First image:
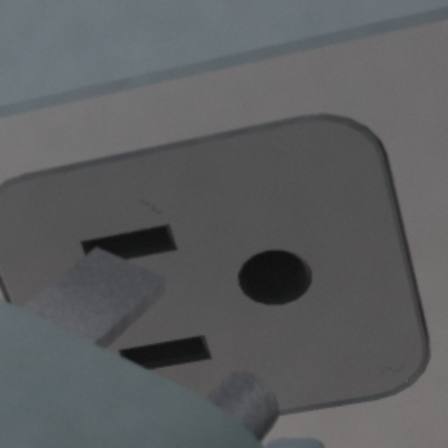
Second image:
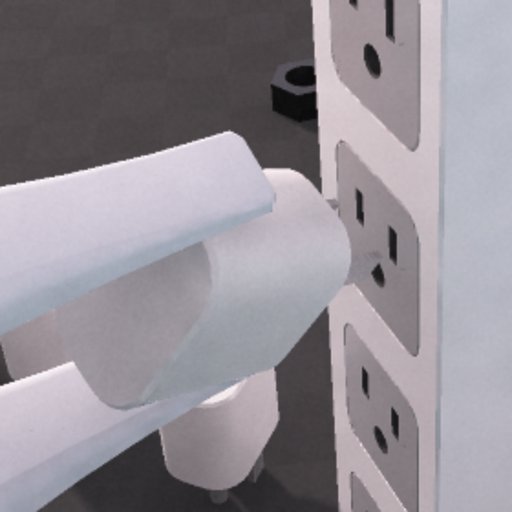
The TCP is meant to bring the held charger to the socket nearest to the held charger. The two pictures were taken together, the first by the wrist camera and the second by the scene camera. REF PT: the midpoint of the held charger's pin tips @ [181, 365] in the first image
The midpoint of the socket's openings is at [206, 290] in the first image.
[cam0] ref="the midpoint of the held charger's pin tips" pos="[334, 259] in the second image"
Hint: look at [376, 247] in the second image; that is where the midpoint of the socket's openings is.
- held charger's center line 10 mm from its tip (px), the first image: [120, 428]
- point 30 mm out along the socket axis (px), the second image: [225, 301]
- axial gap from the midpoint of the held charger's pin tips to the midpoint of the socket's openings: 10 mm
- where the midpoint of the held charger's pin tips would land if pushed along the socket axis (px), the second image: [381, 242]
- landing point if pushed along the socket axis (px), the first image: [169, 278]
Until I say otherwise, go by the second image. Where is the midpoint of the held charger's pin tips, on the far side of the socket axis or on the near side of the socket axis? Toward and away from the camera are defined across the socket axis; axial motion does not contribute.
near side
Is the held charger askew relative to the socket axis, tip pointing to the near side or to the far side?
far side
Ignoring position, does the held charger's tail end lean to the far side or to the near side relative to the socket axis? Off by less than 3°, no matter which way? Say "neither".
near side
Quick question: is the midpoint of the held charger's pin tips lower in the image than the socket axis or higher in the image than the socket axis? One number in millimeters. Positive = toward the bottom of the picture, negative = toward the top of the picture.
-1
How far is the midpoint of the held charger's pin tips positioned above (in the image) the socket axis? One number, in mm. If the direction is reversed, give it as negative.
1
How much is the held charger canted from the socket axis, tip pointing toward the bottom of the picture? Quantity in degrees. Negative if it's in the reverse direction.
6
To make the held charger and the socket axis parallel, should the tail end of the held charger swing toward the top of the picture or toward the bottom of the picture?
down
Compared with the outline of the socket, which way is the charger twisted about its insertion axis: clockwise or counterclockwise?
It's twisted clockwise.
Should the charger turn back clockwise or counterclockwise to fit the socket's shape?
counterclockwise
